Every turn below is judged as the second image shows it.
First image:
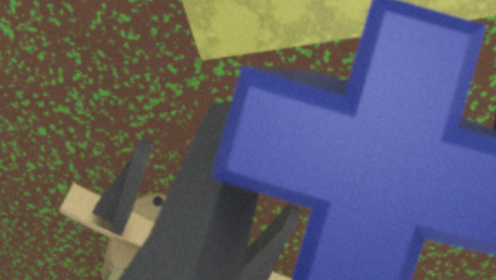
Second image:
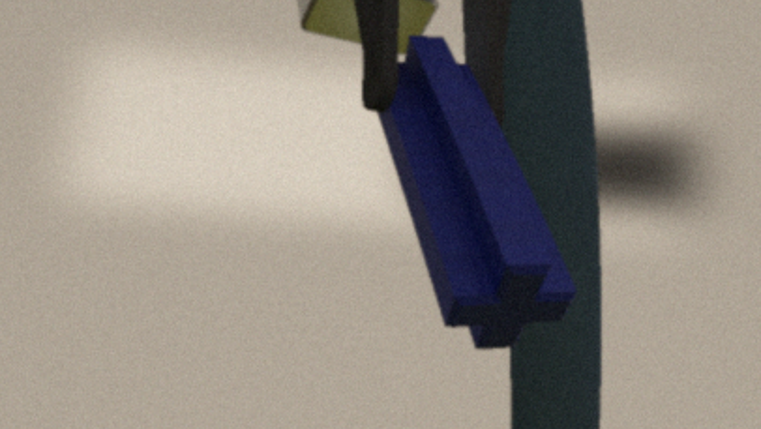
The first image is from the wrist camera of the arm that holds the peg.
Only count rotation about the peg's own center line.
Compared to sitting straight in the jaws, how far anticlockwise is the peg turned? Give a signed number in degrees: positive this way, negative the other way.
16
